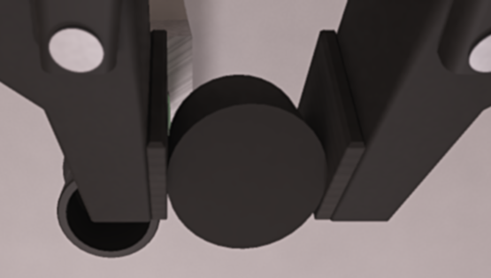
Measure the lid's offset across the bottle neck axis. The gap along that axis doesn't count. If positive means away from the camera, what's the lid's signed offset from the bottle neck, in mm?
-13.9 mm
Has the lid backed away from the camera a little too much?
No
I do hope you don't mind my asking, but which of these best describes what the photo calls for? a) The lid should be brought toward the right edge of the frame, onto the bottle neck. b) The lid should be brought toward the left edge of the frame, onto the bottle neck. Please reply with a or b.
b
